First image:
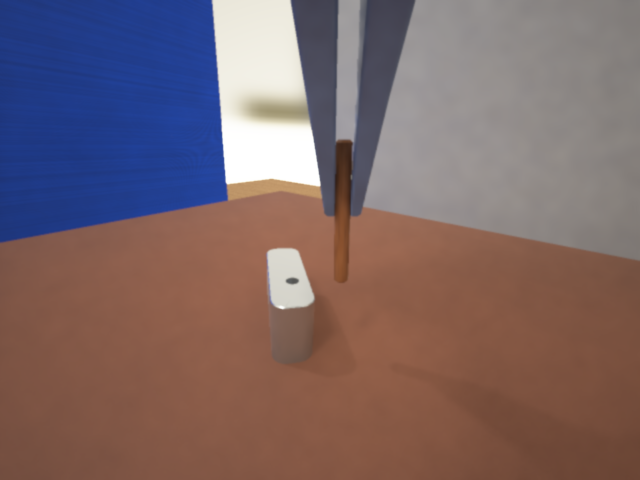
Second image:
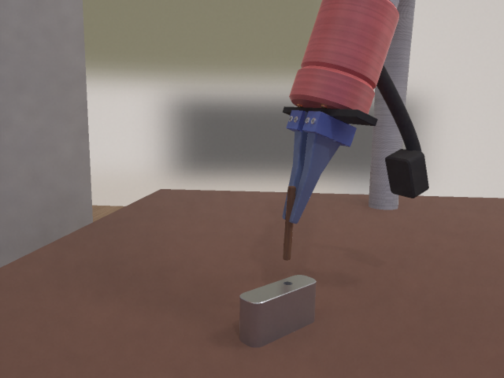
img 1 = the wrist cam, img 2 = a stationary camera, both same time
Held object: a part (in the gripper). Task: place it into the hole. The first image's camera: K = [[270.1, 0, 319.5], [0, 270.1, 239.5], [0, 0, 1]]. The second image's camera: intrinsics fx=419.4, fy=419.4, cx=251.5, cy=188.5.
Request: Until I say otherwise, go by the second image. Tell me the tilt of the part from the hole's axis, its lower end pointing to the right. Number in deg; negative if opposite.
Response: -2.7
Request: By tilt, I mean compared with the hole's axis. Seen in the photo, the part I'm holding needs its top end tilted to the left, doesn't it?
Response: Yes
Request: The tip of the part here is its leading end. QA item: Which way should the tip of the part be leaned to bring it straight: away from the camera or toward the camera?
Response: The tip should be leaned 1.9° toward the camera.
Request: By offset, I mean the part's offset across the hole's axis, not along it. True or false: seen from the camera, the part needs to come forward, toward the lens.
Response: True
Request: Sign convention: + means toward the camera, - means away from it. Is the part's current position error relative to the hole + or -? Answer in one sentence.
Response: The error is -.
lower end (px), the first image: (340, 280)
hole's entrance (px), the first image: (292, 280)
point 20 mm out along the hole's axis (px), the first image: (292, 248)
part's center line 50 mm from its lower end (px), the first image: (343, 178)
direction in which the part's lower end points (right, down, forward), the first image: [0.01, 0.93, 0.38]
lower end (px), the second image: (286, 259)
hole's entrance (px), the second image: (287, 283)
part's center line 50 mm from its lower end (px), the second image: (290, 204)
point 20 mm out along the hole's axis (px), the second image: (288, 259)
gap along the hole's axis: 10 mm
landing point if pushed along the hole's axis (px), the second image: (286, 270)
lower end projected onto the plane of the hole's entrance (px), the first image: (339, 298)
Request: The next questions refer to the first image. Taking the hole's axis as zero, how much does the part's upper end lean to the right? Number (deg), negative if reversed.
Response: -3.1
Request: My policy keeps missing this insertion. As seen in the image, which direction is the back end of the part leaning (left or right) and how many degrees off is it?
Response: Left, 3.1 degrees
